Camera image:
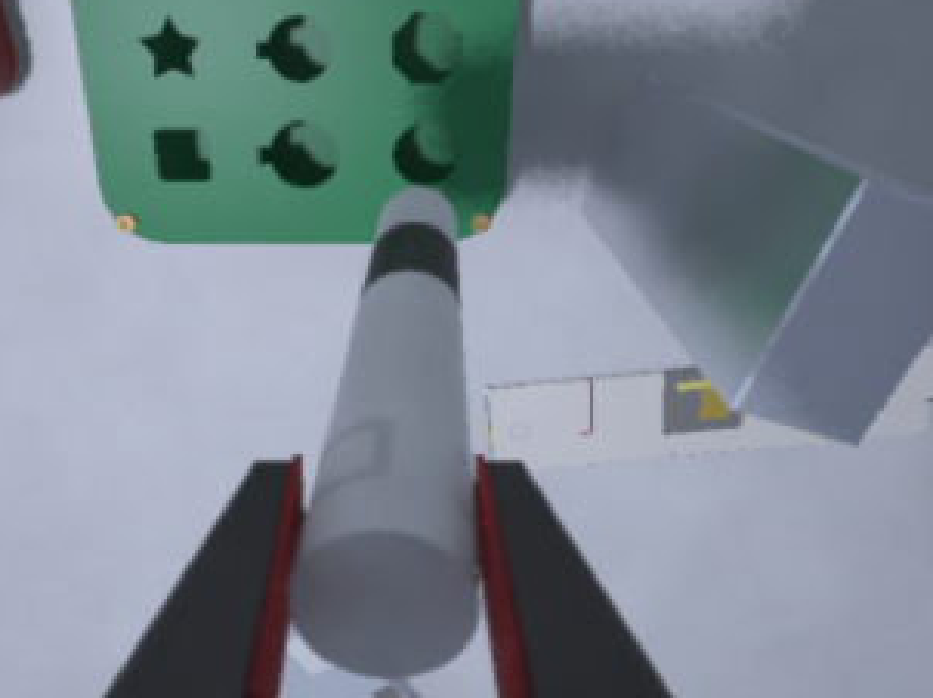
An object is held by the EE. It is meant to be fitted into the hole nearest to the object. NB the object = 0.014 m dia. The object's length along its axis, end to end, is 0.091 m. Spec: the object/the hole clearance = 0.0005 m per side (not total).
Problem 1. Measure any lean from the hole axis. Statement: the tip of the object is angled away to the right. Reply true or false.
true
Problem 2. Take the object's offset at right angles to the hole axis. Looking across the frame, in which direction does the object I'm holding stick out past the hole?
To the left.
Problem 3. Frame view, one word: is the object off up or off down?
down
